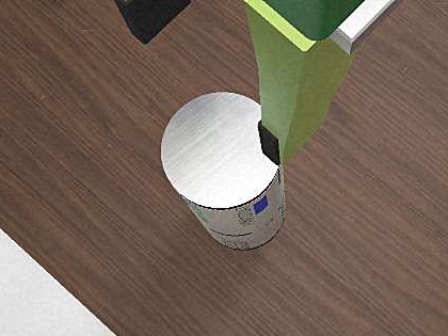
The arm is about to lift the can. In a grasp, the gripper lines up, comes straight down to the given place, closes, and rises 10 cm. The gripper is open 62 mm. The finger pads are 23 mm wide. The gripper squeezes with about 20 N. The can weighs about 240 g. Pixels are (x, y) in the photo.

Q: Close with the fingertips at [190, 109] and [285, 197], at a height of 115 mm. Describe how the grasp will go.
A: It's held firmly, and lifts cleanly.
